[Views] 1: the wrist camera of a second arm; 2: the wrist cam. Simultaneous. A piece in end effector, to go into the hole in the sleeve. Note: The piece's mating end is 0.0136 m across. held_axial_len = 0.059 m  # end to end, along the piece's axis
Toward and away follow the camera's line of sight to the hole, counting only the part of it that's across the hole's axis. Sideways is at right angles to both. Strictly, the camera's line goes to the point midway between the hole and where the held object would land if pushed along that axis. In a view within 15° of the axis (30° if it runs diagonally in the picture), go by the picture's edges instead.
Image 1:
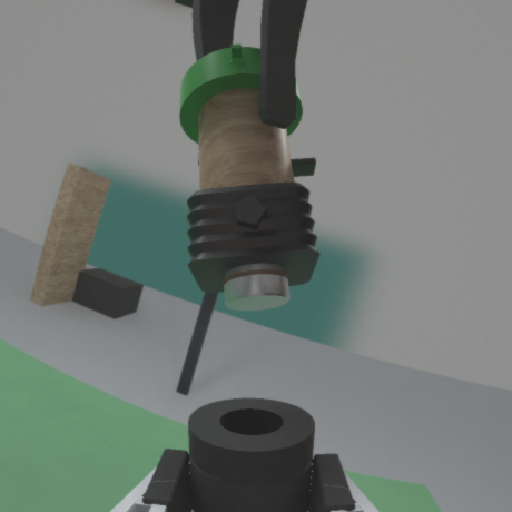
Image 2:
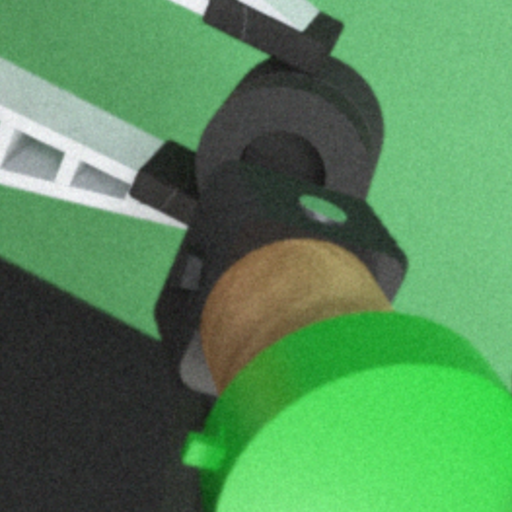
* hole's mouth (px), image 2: (281,173)
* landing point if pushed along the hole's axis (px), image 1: (255,418)
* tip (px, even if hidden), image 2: (254,246)

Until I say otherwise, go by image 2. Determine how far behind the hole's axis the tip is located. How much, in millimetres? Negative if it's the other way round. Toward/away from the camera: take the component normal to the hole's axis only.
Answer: 0.7
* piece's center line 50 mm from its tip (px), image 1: (241,115)
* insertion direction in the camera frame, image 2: [0.18, -0.39, 0.90]
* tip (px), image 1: (257,303)
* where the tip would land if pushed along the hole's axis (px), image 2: (287,181)
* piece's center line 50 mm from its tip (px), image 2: (357,457)
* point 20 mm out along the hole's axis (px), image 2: (256,220)

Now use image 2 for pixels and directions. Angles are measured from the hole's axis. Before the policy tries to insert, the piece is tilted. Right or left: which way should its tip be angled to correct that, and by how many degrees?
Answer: Right, 22 degrees

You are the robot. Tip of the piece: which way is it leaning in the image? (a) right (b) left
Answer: b
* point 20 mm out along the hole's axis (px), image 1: (253,333)
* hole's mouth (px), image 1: (251,421)

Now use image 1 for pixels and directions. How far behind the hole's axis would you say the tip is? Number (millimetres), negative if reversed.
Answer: 1.3
